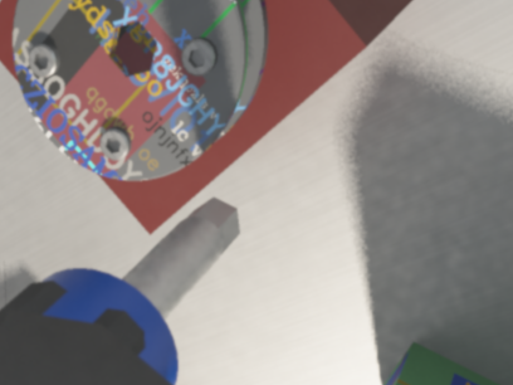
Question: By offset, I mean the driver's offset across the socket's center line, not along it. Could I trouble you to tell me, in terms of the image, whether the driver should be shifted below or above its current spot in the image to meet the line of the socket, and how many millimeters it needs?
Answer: Above, 25.1 mm
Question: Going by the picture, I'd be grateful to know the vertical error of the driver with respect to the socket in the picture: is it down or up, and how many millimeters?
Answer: Down, 25.1 mm
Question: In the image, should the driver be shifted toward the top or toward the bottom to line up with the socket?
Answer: Toward the top
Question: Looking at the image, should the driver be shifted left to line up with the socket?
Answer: Yes
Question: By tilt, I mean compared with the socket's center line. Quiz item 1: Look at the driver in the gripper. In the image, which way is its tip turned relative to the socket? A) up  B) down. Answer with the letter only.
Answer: A
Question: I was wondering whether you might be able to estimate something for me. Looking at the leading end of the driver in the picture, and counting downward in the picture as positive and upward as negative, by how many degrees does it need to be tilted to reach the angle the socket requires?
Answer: +2°
